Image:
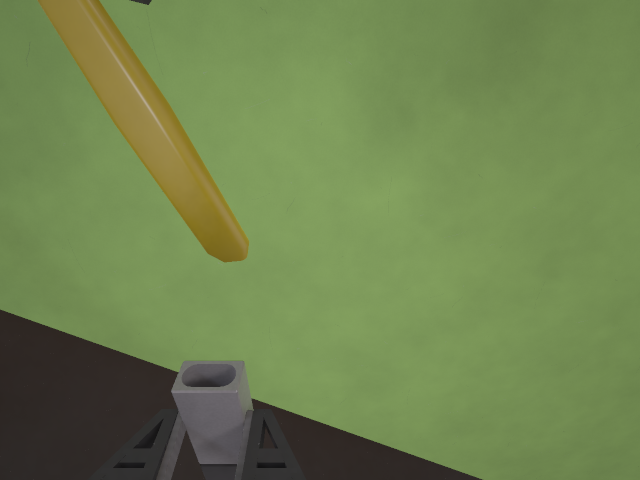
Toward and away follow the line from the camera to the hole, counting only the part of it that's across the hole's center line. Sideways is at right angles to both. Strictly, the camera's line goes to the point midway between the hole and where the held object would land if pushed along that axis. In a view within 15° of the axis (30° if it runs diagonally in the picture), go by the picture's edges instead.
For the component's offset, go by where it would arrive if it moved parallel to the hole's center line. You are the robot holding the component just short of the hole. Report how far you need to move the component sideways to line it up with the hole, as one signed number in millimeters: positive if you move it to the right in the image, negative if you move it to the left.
-12.0 mm
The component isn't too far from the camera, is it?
Yes, it is.
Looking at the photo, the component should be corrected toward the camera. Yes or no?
Yes
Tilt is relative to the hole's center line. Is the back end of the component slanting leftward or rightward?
It slants leftward.
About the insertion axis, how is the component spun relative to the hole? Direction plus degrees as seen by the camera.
CW 10°
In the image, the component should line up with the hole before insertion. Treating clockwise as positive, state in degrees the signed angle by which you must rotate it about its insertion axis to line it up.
-10°
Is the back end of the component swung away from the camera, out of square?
No
